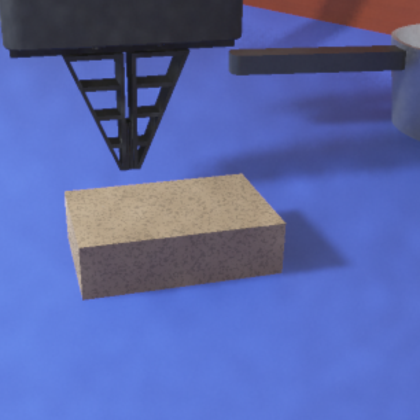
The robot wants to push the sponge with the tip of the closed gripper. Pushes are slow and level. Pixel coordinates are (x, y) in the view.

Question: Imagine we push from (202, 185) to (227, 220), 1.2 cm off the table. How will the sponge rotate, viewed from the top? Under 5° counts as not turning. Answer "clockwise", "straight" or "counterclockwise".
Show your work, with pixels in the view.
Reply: In the view, it goes mostly down.
The center of mass is at (169, 231).
The push's line passes right of the center of mass.
Pushing down, right of the center of mass, turns it clockwise.
Answer: clockwise
